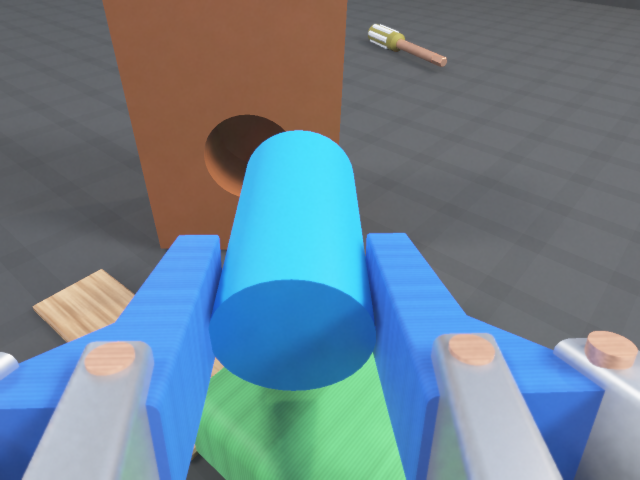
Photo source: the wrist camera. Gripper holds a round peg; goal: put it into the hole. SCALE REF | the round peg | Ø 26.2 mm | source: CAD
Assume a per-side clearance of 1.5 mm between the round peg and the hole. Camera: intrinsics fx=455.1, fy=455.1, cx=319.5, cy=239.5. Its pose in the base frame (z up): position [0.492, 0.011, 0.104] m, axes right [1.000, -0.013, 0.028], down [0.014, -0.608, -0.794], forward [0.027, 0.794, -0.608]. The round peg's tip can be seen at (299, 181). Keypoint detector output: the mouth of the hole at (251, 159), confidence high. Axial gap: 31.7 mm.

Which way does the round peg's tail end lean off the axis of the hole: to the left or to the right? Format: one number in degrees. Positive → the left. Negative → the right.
0

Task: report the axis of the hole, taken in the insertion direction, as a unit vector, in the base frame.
[0.00, 1.00, 0.00]

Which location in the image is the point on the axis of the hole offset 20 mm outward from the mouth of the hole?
(243, 193)

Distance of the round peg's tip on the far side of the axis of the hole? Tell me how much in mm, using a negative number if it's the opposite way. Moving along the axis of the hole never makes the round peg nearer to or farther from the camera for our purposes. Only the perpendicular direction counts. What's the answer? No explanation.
-13

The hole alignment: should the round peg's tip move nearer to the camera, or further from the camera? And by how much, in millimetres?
further, 13 mm

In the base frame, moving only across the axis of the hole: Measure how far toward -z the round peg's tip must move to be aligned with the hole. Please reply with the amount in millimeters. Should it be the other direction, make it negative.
11

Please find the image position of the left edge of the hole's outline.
(204, 151)

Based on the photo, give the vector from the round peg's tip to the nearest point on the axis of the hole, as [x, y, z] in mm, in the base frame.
[-15.9, 0.0, -10.9]

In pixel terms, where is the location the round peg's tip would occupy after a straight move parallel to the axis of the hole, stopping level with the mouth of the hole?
(302, 127)

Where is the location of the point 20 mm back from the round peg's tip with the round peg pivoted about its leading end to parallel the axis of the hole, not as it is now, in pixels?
(297, 229)

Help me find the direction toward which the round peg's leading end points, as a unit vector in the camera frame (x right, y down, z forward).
[-0.01, -0.61, 0.79]
